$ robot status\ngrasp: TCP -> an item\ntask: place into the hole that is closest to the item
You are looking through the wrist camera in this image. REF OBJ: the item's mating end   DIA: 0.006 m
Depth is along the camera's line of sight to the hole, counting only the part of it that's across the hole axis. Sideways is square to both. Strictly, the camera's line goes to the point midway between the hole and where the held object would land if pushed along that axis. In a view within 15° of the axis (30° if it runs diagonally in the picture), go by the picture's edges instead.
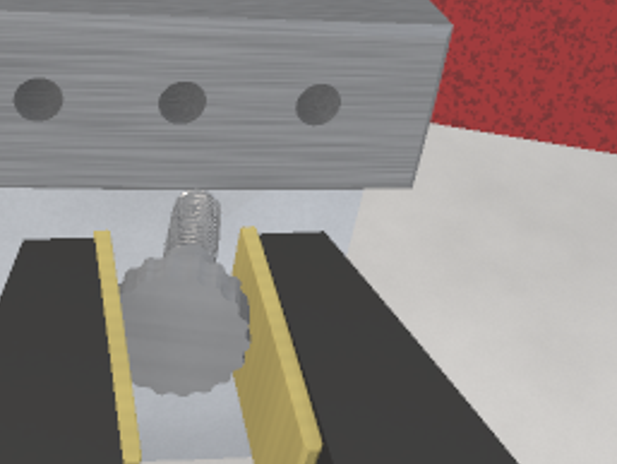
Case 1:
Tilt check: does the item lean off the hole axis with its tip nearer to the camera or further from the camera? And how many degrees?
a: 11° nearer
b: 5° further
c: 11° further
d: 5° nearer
c

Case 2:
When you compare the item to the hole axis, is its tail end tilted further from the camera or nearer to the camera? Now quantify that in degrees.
Nearer, 11°

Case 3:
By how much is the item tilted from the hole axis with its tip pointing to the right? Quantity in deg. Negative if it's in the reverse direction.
12

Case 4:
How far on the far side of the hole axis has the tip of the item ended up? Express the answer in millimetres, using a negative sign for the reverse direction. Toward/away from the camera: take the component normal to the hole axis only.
1.3

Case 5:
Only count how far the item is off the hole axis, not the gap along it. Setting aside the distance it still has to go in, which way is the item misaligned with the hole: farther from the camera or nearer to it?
Farther

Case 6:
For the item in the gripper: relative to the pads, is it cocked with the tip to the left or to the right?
Right

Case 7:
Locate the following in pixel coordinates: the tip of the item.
[197, 210]

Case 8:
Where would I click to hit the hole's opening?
[182, 103]

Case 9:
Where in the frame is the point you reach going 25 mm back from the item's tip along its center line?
[177, 330]

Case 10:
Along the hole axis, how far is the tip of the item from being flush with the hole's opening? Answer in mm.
22.5 mm

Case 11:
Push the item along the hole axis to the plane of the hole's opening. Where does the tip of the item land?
[168, 116]

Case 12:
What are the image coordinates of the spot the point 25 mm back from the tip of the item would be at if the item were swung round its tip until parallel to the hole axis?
[239, 353]
